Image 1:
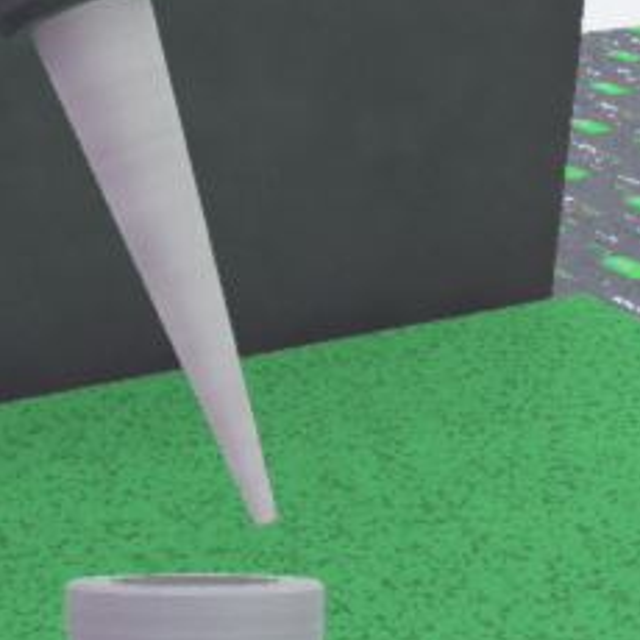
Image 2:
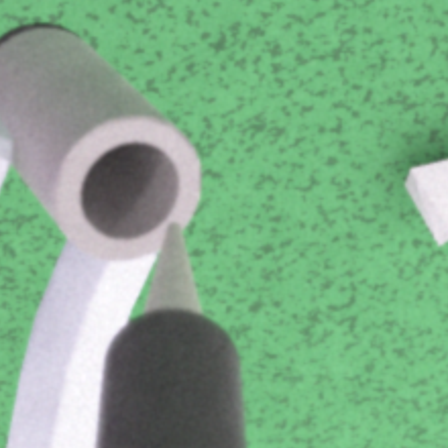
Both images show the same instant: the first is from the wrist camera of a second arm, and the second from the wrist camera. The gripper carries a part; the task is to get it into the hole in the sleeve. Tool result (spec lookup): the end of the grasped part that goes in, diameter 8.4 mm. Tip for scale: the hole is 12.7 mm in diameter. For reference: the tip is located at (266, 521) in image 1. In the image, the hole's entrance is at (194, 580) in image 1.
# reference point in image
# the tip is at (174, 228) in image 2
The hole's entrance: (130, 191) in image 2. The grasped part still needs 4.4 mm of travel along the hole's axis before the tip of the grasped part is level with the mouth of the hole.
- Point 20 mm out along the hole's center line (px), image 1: (194, 304)
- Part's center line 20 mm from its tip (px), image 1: (172, 252)
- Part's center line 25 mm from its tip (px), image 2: (172, 316)
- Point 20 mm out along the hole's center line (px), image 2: (189, 256)
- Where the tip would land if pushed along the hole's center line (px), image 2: (161, 214)
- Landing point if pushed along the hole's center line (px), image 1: (266, 581)
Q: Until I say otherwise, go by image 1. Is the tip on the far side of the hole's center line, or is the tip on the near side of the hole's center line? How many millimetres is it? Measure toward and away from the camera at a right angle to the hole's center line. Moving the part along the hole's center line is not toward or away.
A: Near side, 1.5 mm
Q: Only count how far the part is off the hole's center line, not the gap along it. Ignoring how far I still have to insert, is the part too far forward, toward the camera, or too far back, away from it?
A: It's too far forward.
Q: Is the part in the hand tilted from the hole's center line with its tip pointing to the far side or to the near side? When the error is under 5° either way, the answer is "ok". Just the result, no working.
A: Far side
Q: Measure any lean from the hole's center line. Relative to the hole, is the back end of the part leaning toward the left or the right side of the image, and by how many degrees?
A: Toward the left side, 19 degrees
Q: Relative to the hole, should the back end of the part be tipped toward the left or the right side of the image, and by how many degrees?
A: Toward the right side, 19 degrees
